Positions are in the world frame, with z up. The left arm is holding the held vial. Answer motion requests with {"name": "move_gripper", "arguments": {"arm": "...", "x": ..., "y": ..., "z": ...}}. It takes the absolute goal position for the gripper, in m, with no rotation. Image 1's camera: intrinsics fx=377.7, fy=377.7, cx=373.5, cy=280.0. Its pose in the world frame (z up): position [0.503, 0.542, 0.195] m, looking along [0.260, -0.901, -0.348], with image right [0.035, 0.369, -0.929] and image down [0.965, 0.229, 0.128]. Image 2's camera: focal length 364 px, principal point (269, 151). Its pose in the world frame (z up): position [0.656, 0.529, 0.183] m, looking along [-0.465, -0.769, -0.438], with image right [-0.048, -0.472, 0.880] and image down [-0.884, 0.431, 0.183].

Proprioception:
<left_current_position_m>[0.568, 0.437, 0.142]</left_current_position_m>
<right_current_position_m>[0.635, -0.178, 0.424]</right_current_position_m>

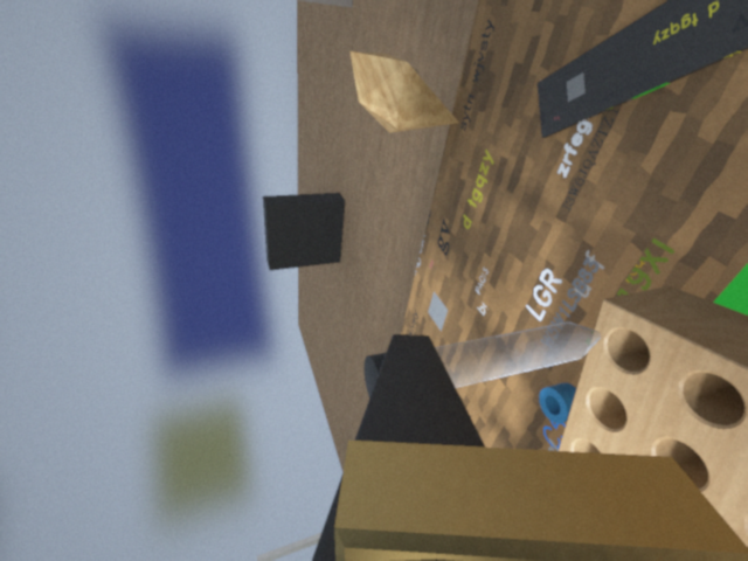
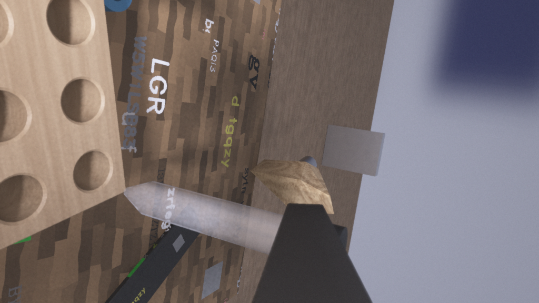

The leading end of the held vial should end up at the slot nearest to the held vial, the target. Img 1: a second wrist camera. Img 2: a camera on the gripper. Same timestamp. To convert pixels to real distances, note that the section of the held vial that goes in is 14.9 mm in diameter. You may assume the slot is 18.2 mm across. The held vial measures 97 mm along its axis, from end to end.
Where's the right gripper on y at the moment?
-0.178 m
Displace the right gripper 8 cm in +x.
{"name": "move_gripper", "arguments": {"arm": "right", "x": 0.715, "y": -0.178, "z": 0.424}}
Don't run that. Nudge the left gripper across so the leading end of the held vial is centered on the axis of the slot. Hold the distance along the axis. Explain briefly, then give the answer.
Now at [0.568, 0.437, 0.142]
Move by [0.009, 0.003, 0.000]
x: 0.568 + 0.009 = 0.577
y: 0.437 + 0.003 = 0.440
z: 0.142 + 0.000 = 0.142
Answer: {"name": "move_gripper", "arguments": {"arm": "left", "x": 0.577, "y": 0.440, "z": 0.142}}
